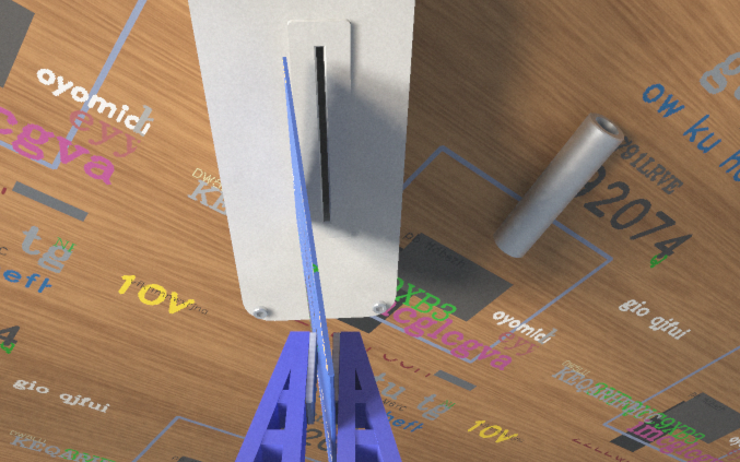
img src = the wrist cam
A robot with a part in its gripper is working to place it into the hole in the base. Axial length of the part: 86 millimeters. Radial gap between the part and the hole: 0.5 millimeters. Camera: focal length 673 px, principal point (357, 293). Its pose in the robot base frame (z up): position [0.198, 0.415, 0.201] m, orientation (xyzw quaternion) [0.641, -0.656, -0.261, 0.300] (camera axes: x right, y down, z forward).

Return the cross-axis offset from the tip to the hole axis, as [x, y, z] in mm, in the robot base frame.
[-1.8, -8.4, 0.0]
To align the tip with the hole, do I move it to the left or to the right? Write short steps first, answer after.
Tip at (291, 146), hole at (323, 144)
Gap along the axis ≈ 3.1 mm
Pushed straight in, it lands at (291, 140)
Its miss has a component of 31.8 px to the left
Scale that way ≈ 3.74 px/mm
Offset = 31.8 / 3.74 = 8.5 mm
Final answer: right
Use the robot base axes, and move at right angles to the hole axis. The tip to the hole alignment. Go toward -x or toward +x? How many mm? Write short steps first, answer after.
Move to the right ≈ 8.5 mm, along [-0.04, -1.00, 0.00]
Move further from the camera ≈ 1.4 mm, along [-1.00, 0.04, 0.00]
x: 8.5 × -0.04 + 1.4 × -1.0 = -1.7 mm
Final answer: 1.7 mm -x
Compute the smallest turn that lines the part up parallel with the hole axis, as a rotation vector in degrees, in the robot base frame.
[-5, 6, 0]
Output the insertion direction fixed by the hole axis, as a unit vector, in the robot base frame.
[0.00, 0.00, -1.00]
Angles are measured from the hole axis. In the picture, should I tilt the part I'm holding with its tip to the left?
No
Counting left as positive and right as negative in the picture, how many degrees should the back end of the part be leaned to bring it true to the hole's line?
6°
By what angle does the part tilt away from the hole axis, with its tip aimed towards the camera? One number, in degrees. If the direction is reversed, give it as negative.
6
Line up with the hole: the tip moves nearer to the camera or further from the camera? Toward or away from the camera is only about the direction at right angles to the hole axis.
further
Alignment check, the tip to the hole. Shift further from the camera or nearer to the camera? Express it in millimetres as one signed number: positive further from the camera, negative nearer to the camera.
1.4
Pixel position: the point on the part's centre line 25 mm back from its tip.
(301, 214)
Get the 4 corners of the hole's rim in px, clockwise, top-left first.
(315, 49), (323, 49), (330, 221), (323, 221)
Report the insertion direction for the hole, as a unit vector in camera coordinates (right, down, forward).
[-0.06, -0.73, 0.68]
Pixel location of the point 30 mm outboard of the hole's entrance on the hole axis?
(326, 216)
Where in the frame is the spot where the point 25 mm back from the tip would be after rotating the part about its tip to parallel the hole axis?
(291, 207)
